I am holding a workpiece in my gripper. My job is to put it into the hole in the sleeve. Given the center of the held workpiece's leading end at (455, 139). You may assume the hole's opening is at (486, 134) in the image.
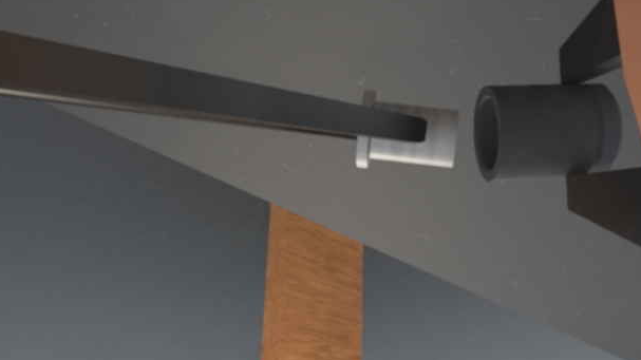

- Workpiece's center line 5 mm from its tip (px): (429, 136)
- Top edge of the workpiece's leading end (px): (458, 110)
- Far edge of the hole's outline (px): (476, 134)
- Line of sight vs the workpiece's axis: 87°
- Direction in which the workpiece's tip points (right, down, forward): [0.99, 0.11, 0.05]
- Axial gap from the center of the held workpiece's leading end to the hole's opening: 4.0 mm
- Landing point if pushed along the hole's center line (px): (474, 138)
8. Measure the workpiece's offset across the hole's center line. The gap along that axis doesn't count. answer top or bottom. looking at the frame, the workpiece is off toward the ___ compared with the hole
bottom
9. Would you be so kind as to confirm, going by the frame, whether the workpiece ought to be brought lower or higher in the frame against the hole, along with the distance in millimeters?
Higher, 0.7 mm
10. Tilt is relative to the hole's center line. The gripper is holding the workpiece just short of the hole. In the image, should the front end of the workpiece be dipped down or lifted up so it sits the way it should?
up
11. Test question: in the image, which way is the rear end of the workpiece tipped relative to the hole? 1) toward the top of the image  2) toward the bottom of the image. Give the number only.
1
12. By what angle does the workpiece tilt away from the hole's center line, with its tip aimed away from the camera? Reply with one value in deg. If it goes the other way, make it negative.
-12
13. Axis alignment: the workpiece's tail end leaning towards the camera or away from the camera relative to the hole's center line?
Away
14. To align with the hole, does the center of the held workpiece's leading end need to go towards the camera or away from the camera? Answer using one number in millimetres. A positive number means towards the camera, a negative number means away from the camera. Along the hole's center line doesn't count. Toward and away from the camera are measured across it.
8.5
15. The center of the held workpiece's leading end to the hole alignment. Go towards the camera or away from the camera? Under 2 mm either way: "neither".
Towards
